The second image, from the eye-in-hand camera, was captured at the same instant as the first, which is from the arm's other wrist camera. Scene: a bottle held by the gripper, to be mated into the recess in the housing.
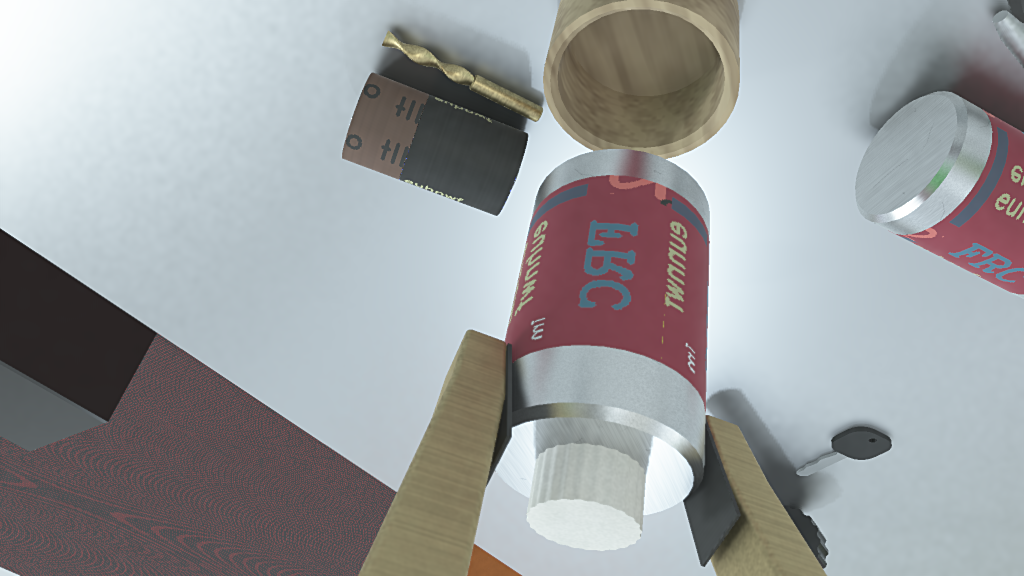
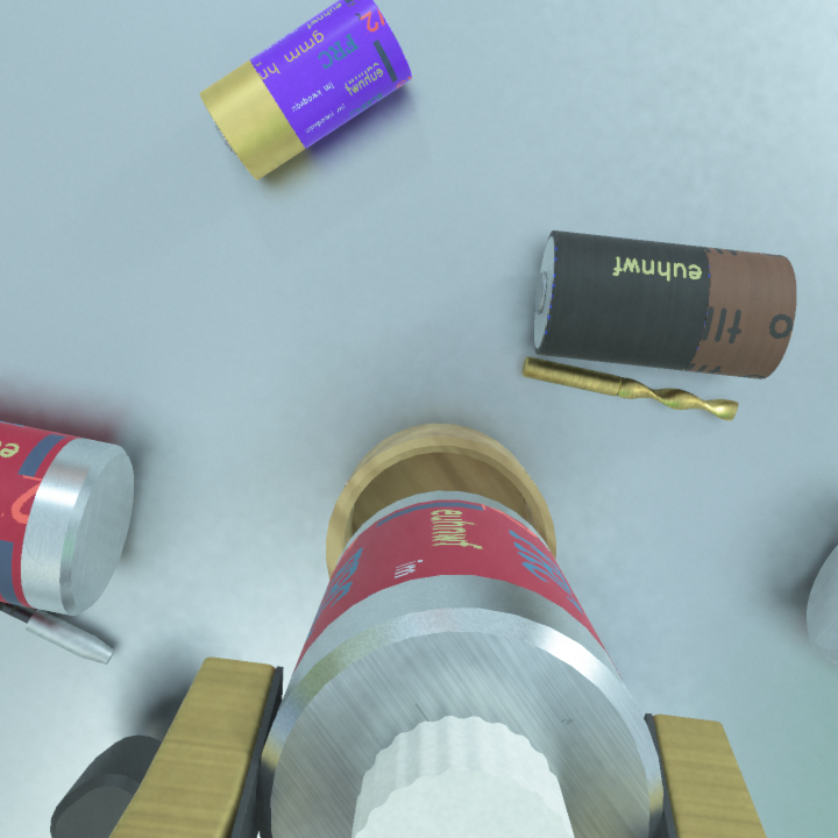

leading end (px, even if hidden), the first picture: (621, 210)
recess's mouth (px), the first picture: (639, 87)
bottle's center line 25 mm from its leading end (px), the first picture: (612, 281)
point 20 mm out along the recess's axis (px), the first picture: (634, 129)
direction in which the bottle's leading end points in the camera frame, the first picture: [0.17, -0.76, 0.63]
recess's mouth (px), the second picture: (440, 551)
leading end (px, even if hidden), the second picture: (446, 603)
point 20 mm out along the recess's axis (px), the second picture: (442, 572)
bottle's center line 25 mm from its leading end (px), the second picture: (449, 648)
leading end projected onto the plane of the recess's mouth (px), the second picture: (442, 543)
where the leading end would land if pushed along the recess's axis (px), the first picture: (635, 92)
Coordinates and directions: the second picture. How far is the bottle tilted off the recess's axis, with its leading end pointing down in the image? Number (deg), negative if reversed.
0
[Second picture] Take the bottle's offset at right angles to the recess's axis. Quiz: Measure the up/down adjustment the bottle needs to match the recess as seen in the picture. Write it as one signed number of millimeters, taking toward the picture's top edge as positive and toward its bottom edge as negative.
-2.1 mm
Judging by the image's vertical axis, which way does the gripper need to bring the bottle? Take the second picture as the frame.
Down
